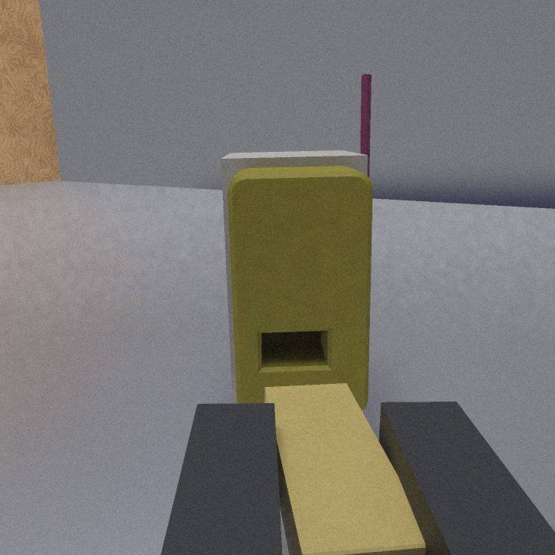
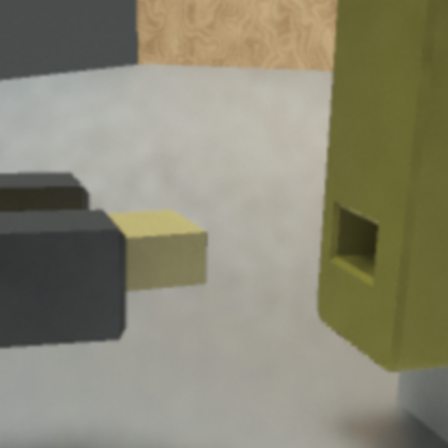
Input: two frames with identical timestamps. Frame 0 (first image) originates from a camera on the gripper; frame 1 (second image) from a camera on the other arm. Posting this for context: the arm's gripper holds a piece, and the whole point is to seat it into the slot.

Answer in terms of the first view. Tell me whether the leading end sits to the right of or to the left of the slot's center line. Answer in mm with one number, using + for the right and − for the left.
0.4
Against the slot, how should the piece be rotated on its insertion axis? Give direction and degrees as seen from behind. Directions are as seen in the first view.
Anticlockwise 2°
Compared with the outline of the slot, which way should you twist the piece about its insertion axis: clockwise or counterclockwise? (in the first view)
Twist it counterclockwise.
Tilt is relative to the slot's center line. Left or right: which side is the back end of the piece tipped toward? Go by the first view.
Right
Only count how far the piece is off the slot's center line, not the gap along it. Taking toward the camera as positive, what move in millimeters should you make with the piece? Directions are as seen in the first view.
-1.0 mm
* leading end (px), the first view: [305, 404]
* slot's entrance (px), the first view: [294, 350]
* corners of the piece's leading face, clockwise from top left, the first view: [264, 386], [346, 382], [344, 422], [264, 427]
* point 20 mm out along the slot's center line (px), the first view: [300, 386]
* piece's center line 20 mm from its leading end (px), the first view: [326, 464]
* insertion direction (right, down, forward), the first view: [-0.03, -0.25, 0.97]
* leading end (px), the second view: [189, 245]
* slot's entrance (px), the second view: [352, 242]
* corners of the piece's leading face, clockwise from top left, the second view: [173, 209], [208, 231], [206, 284], [173, 258]
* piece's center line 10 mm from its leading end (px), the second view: [133, 250]
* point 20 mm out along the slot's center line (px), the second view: [246, 248]
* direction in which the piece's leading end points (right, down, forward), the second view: [0.93, -0.14, 0.34]
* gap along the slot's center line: 30.2 mm
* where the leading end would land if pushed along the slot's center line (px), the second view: [353, 236]
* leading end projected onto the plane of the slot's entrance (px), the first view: [295, 346]
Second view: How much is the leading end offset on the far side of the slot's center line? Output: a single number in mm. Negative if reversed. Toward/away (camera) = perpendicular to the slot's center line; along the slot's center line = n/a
-0.5
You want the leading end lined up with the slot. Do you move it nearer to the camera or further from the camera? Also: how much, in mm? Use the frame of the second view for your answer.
further, 0.5 mm
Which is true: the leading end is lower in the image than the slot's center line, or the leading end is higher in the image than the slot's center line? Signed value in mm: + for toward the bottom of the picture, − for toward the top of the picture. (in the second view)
-1.0
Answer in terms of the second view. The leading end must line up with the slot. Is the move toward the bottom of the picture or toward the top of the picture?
down
